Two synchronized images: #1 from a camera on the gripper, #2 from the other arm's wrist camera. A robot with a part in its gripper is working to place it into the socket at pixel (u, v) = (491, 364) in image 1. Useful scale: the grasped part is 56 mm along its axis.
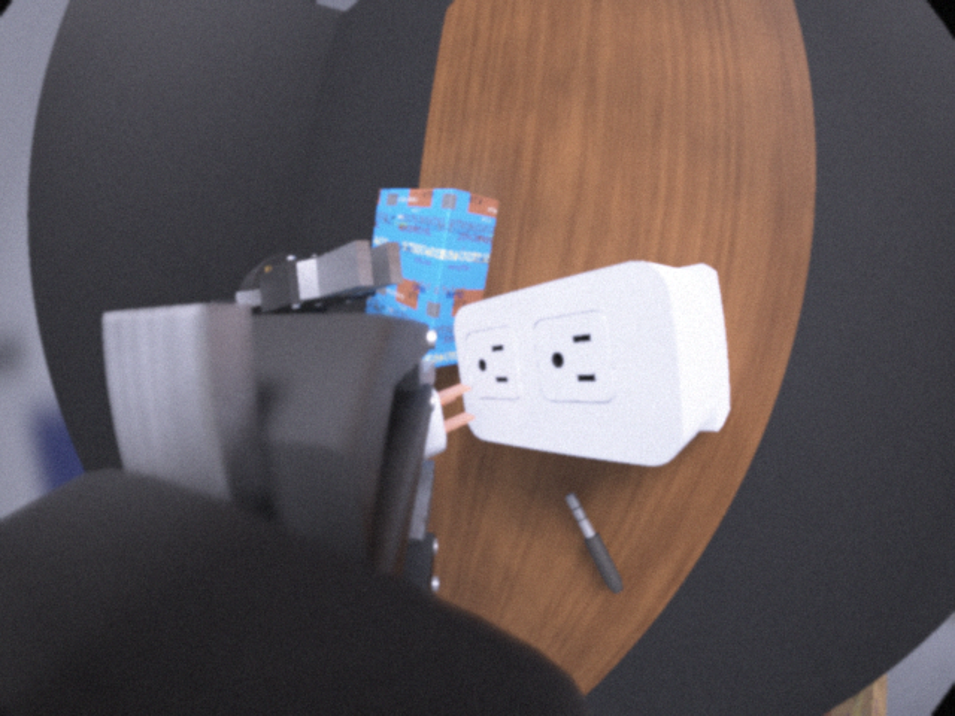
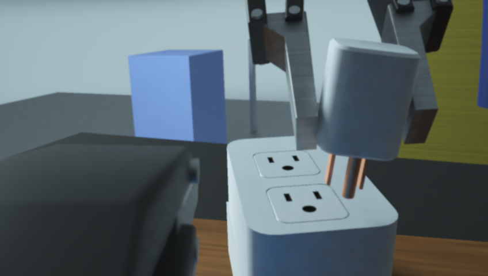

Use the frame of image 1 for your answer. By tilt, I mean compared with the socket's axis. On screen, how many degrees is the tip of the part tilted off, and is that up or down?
7°, up
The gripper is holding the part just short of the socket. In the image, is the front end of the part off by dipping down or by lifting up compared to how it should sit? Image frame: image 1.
up
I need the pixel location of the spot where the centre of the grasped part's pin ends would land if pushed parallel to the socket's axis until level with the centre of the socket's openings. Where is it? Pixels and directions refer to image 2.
(343, 212)
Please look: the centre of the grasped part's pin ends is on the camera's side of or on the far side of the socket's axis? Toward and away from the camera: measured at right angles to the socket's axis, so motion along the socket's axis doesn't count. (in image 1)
Far side
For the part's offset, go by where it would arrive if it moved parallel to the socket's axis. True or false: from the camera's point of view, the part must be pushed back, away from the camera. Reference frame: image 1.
False
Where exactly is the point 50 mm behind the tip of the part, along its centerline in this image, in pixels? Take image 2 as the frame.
(370, 61)
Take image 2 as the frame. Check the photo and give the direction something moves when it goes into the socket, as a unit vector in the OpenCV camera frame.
[0.02, 0.94, 0.35]
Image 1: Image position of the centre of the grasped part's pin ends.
(461, 398)
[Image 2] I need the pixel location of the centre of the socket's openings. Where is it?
(305, 202)
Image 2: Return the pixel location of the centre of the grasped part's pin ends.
(345, 190)
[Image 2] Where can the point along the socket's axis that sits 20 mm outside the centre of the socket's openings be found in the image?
(307, 156)
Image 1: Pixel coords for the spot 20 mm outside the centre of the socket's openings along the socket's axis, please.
(451, 372)
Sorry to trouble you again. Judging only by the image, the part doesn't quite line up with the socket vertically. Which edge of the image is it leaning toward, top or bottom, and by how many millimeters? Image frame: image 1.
Bottom, 11.1 mm
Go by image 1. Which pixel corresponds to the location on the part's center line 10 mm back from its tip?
(441, 406)
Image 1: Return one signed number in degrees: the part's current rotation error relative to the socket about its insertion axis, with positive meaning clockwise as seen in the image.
10
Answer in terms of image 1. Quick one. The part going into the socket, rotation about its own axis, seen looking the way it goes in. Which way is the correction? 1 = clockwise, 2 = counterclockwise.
2
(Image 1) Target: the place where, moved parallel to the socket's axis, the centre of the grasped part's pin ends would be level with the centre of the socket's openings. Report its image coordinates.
(479, 394)
